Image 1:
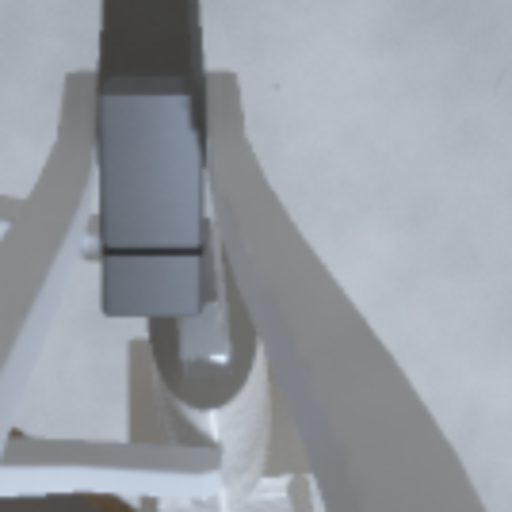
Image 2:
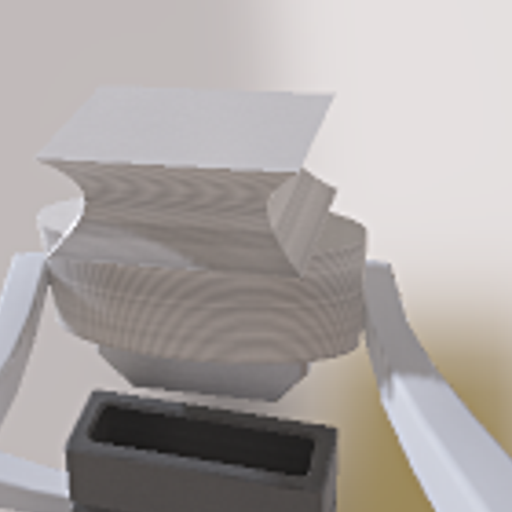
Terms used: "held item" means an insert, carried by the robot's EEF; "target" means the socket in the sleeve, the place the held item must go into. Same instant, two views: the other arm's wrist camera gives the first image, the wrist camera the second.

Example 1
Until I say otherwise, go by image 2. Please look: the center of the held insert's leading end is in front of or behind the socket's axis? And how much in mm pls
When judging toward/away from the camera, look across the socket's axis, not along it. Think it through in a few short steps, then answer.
Image 2: leading end at (207, 384), socket at (201, 436)
Image 1: leading end at (196, 258), socket at (152, 233)
Let g be the gap along the axis, d the offset away from image 2's camera, and s the offset to the right in image 2
s ≈ 1.1 mm
In image 2 it looks 6.7 mm out along the axis: 0.74 g + 0.67 d = 6.7
In image 1 it looks 5.9 mm across the axis (right is positive): 0.96 d + 0.26 s = 5.9
Solving: g = 3.8 mm, d = 5.8 mm
=> behind, 5.8 mm
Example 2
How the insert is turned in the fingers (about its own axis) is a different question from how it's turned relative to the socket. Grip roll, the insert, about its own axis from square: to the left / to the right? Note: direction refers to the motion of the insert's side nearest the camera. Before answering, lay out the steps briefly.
Across its leading end, its midline runs from (136, 376) to (282, 392)
Square in the fingers, that would run from (132, 387) to (283, 381)
So it's rolled about 15° to the left
=> left
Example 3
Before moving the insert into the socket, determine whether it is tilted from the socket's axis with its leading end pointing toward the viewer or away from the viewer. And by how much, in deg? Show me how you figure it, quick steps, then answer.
If it were straight, the insert would be seen about 50° from end-on
It's seen about 57° from end-on
Its rear end leans 57 - 50 = 7° away from the viewer, so its leading end points toward the viewer
=> toward, 7°
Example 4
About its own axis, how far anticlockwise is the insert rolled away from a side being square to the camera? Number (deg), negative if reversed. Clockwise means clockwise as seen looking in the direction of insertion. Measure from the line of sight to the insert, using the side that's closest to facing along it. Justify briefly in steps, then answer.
Across its leading end, its midline runs from (136, 376) to (282, 392)
Square to the camera, that would run from (132, 389) to (283, 379)
So it's rolled about 17° clockwise
=> -17
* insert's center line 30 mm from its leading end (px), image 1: (217, 435)
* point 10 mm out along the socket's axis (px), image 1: (152, 293)
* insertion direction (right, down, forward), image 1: [-0.01, -0.90, -0.43]
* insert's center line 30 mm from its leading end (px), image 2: (193, 178)
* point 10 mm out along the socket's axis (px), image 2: (199, 376)
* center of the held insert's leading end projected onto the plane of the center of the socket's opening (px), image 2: (208, 406)
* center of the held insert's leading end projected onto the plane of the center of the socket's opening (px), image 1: (196, 235)
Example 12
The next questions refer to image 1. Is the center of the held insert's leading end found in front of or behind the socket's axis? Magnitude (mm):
in front, 0.4 mm
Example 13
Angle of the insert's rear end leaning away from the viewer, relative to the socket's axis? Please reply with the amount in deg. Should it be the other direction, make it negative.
-3
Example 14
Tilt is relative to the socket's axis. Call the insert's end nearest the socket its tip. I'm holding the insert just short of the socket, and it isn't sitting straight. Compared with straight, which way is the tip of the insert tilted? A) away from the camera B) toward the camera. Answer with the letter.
A
